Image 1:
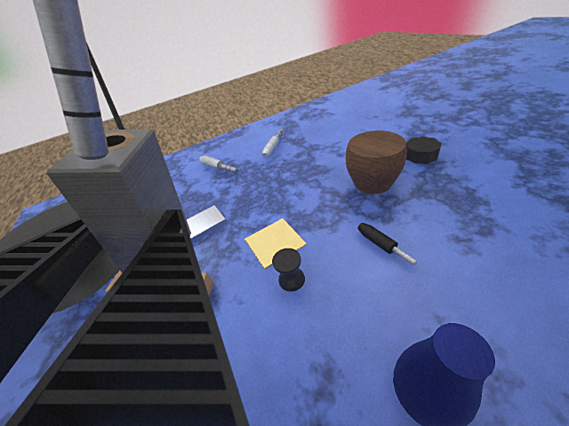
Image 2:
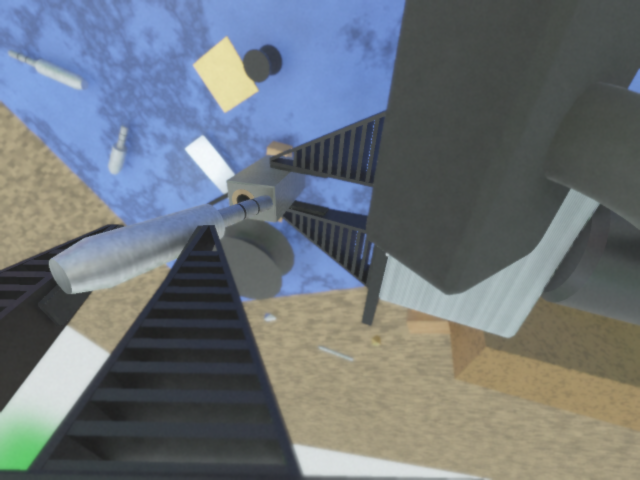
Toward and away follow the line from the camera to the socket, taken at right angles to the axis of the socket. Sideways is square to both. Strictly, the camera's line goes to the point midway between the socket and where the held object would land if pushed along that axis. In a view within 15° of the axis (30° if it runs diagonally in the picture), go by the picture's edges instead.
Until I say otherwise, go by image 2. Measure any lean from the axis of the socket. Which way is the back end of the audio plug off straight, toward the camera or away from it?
Away from the camera, by 5.8°.
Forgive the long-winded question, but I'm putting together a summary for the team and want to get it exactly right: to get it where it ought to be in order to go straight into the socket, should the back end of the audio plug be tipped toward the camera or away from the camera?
Toward
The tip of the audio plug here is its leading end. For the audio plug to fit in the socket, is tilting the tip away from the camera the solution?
Yes
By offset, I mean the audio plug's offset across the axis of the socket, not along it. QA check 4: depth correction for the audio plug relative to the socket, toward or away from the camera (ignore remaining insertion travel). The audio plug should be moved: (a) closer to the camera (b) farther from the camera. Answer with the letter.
b
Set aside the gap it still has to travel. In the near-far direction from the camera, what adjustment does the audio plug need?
Move it farther from the camera.
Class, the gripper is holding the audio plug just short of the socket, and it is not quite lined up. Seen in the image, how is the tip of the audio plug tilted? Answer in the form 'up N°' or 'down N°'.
down 15.3°
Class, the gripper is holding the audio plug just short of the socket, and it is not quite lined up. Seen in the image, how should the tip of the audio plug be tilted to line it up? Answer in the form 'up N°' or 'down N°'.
up 15.3°
